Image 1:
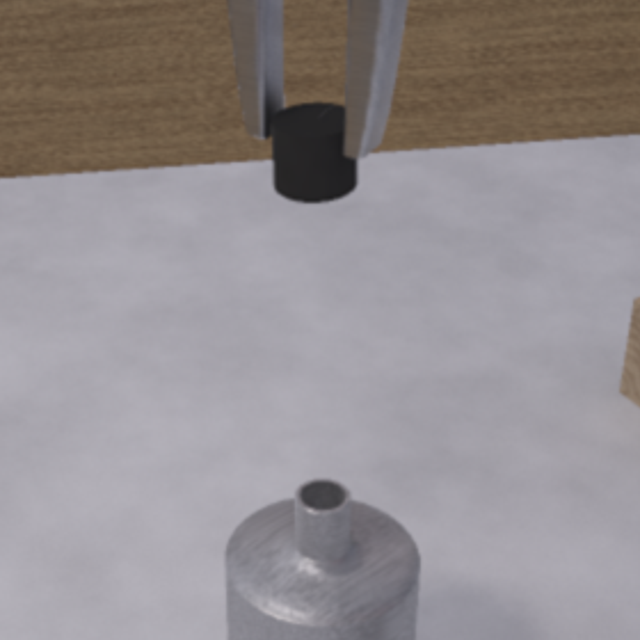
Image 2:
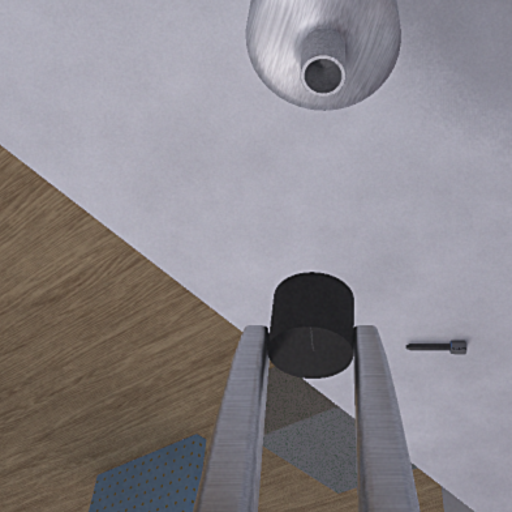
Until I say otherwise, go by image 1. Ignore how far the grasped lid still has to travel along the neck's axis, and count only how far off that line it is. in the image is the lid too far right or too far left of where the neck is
too far left
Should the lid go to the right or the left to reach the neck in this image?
The right
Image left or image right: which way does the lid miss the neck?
Image left
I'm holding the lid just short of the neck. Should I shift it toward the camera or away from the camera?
I should shift it away from the camera.
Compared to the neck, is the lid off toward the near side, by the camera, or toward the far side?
Toward the near side, 2 mm.
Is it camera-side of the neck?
Yes.
